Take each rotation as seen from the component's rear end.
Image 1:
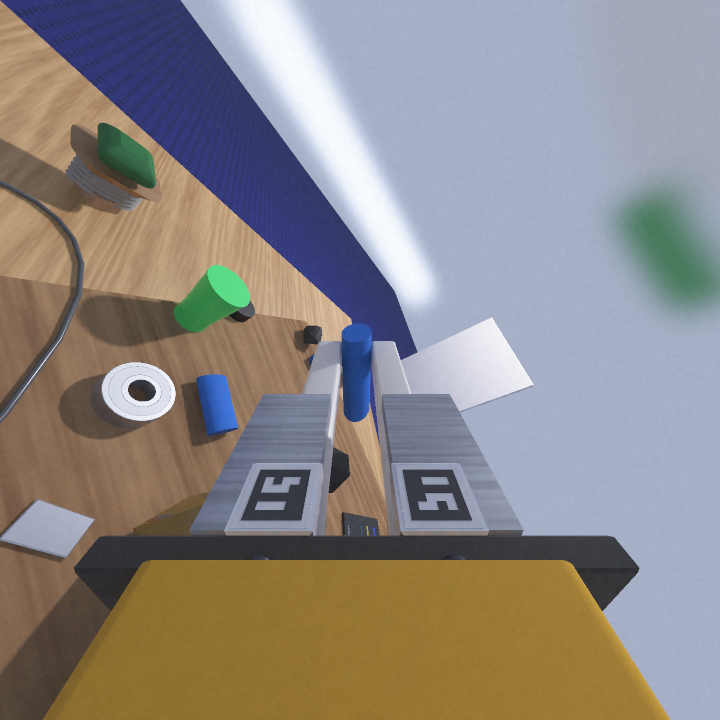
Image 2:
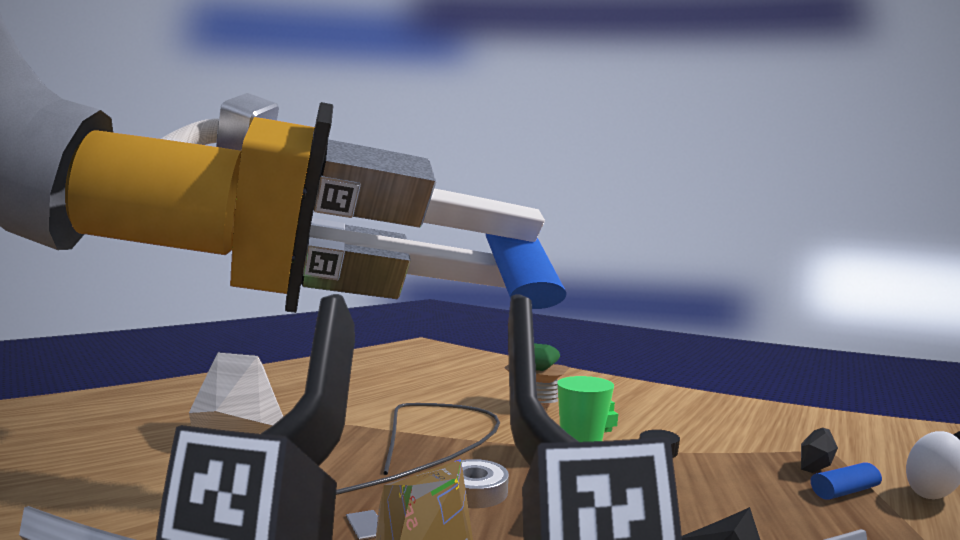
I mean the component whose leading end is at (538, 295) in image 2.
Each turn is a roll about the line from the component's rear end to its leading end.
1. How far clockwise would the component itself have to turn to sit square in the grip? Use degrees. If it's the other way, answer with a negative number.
-7
